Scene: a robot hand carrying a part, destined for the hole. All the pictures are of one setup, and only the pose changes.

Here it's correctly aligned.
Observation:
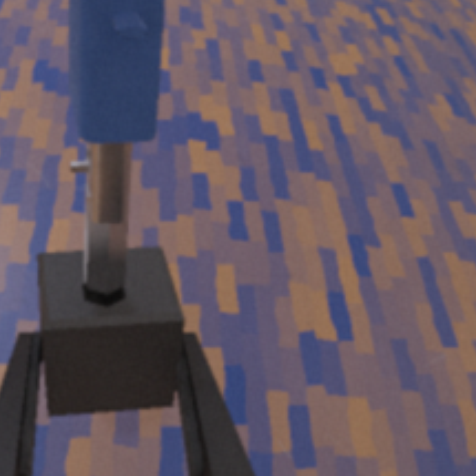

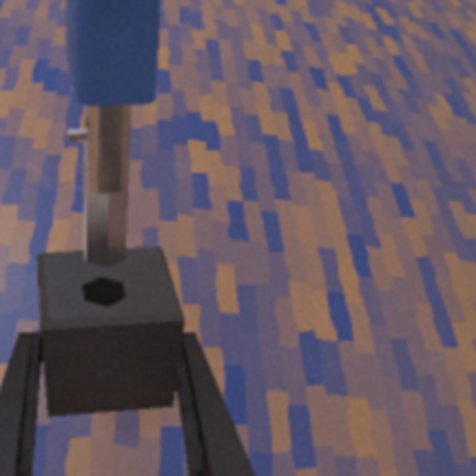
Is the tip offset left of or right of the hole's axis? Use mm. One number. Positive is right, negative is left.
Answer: 0
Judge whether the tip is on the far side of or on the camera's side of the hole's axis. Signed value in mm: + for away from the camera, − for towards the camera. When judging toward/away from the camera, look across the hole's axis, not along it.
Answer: 0
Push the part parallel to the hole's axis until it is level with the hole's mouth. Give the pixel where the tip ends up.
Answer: (103, 292)

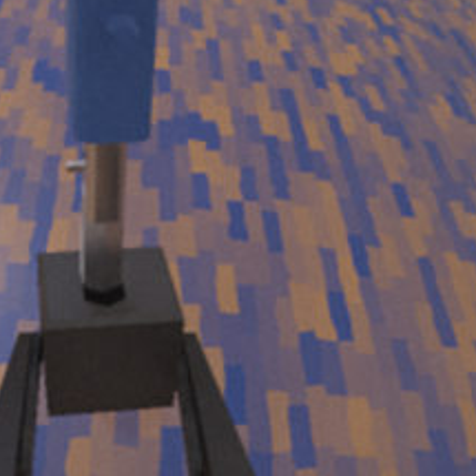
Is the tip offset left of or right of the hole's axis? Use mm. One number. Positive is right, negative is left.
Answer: -1
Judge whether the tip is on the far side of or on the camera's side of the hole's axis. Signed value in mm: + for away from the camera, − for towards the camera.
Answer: 1
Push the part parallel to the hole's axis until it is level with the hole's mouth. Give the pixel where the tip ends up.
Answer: (100, 287)

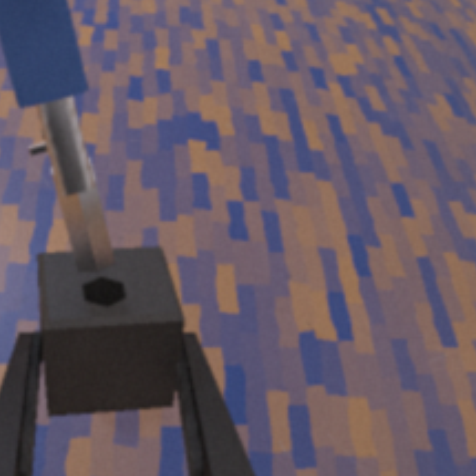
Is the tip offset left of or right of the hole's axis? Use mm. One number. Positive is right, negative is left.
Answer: -2
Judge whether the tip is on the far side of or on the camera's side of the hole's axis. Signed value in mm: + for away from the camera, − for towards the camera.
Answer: 3
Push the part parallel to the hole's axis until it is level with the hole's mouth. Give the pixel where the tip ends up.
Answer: (95, 281)
